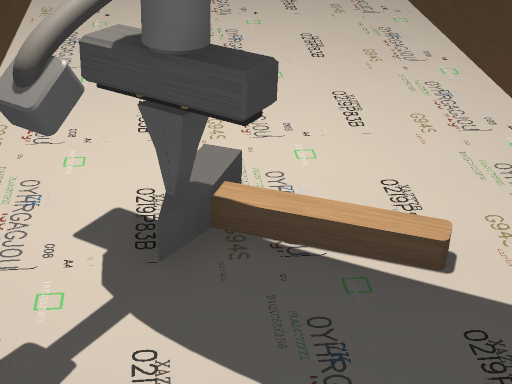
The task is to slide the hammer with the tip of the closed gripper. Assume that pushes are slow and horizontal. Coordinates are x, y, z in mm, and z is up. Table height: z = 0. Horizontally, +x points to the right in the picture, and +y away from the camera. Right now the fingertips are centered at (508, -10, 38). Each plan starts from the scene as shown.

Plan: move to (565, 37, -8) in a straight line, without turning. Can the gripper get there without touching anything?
No

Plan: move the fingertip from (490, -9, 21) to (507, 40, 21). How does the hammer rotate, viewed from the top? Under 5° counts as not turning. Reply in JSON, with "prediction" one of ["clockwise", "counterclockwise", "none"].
{"prediction": "none"}

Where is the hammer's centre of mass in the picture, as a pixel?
(209, 195)

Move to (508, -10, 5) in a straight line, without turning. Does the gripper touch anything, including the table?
Yes.

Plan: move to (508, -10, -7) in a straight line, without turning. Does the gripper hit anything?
Yes
